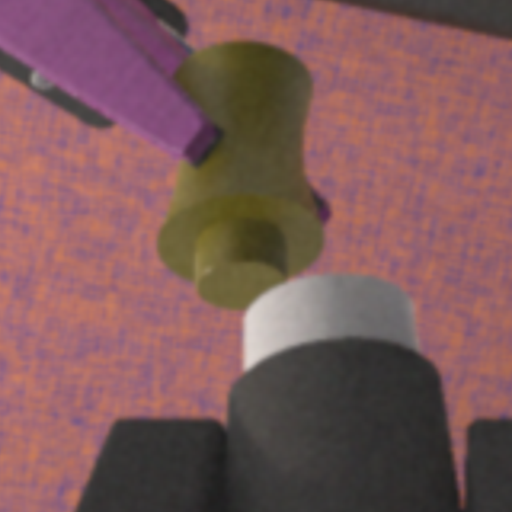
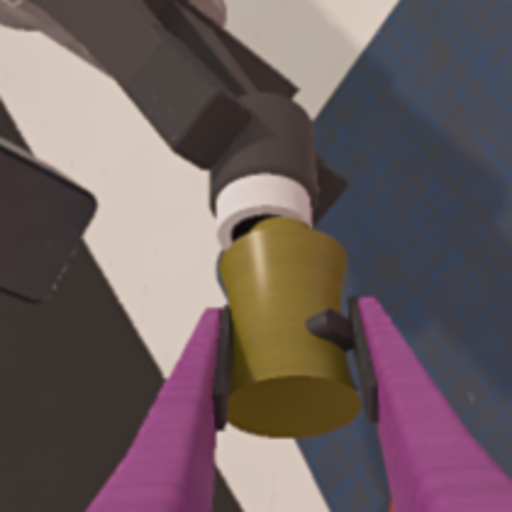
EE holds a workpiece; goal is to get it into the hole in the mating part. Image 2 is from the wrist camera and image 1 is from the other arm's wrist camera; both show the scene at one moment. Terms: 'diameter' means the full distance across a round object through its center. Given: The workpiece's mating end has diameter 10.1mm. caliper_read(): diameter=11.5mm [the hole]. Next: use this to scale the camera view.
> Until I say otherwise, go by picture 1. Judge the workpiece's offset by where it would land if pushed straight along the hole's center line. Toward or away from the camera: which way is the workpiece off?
Away from the camera

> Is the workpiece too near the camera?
No

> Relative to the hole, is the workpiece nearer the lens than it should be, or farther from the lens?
Farther

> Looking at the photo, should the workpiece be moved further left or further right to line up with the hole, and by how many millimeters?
Further right, 8.6 mm
